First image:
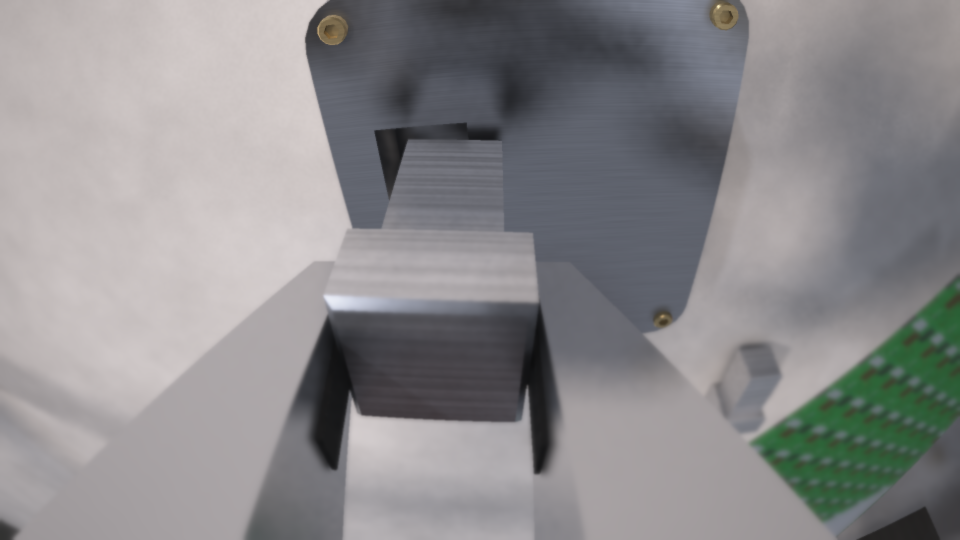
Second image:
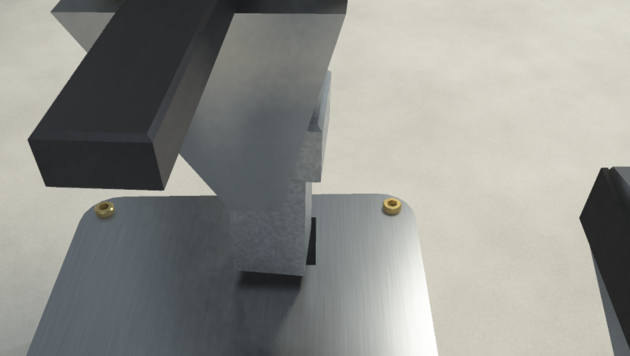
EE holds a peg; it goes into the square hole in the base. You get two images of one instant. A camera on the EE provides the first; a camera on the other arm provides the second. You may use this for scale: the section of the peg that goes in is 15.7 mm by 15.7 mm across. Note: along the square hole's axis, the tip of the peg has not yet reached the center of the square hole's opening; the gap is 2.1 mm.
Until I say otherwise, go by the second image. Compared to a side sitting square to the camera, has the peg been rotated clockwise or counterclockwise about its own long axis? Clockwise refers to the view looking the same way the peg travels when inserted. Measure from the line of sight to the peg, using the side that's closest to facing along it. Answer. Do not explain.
Clockwise
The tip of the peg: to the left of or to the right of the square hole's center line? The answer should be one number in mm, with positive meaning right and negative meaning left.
-2.2
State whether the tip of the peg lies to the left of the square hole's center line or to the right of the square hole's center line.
Left
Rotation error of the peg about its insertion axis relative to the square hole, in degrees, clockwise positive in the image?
+5
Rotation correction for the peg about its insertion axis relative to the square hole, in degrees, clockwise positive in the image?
-5
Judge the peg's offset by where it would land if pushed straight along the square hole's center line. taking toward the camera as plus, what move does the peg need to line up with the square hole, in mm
-5.1 mm
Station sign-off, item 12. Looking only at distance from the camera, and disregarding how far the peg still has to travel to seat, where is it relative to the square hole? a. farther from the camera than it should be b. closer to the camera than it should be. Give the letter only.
b
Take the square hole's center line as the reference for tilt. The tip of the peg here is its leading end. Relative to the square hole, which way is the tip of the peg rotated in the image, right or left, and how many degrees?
Left, 2 degrees
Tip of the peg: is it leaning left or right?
Left.
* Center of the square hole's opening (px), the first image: (425, 165)
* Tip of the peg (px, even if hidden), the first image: (455, 177)
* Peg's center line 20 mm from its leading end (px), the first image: (447, 248)
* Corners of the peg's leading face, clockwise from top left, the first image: (412, 140), (497, 142), (495, 212), (417, 210)
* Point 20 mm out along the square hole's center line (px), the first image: (414, 237)
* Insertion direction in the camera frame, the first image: [0.00, -0.69, 0.72]
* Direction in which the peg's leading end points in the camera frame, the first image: [0.02, -0.66, 0.75]
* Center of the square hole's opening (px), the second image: (282, 240)
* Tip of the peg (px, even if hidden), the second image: (273, 250)
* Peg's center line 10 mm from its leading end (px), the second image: (273, 218)
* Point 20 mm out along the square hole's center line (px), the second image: (277, 176)
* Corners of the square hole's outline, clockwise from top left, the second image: (251, 218), (316, 217), (315, 264), (246, 265)
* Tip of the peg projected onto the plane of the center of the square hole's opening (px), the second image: (274, 256)
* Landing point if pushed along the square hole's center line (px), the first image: (456, 171)
